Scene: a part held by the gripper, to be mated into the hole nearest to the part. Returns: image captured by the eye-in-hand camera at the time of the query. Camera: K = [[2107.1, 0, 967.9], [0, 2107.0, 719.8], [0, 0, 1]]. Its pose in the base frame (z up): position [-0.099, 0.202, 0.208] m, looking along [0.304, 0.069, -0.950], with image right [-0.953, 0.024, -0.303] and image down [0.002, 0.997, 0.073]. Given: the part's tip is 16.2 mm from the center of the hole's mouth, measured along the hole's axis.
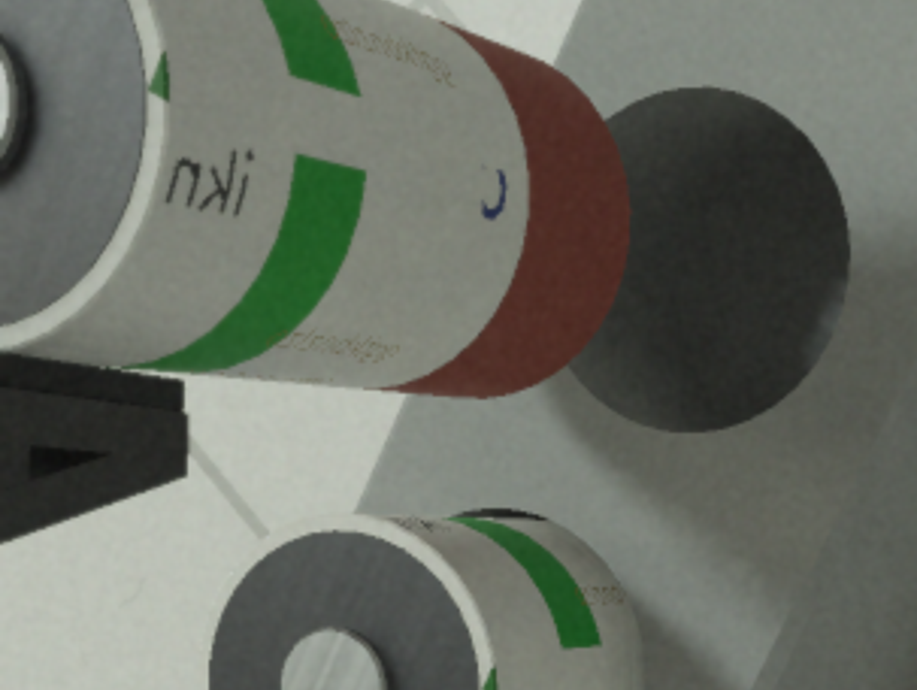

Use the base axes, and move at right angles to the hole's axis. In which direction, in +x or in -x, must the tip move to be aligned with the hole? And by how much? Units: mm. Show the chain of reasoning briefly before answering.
Move down in the image ≈ -2.0 mm, along [0.32, 0.95, 0.00]
Move away from the camera ≈ -9.6 mm, along [0.95, -0.32, 0.00]
x: -2.0 × 0.32 + -9.6 × 0.95 = -9.8 mm
=> -x, 9.8 mm
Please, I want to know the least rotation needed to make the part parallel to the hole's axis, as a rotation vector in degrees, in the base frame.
[1, -1, 0]
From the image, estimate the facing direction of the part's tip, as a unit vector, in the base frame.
[-0.02, -0.02, -1.00]
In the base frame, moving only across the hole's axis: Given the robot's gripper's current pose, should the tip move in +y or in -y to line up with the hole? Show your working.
Move down in the image ≈ -2.0 mm, along [0.32, 0.95, 0.00]
Move away from the camera ≈ -9.6 mm, along [0.95, -0.32, 0.00]
y: -2.0 × 0.95 + -9.6 × -0.32 = 1.2 mm
=> +y
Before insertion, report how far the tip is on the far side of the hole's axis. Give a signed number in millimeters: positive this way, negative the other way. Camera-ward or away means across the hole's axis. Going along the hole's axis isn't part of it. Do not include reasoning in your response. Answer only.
9.6
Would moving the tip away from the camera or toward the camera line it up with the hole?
toward
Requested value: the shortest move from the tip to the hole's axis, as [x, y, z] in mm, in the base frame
[-9.8, 1.2, 0.0]
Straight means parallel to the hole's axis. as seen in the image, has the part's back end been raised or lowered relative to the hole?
it's been lowered.
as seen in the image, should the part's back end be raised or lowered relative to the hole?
it should be raised.
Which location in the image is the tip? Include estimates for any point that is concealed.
(478, 224)
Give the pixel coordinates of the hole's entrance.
(690, 261)
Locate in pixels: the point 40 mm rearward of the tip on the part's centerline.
(97, 136)
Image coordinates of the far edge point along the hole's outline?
(544, 217)
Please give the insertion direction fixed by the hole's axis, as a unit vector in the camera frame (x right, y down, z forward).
[0.30, -0.07, 0.95]
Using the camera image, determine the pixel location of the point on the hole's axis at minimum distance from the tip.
(595, 231)
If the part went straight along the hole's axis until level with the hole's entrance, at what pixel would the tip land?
(581, 254)
